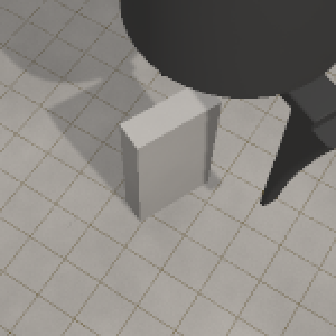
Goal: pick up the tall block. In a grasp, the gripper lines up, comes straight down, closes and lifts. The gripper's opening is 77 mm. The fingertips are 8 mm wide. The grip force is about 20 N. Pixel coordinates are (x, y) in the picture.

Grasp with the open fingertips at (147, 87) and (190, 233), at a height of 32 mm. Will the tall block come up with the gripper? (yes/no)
yes
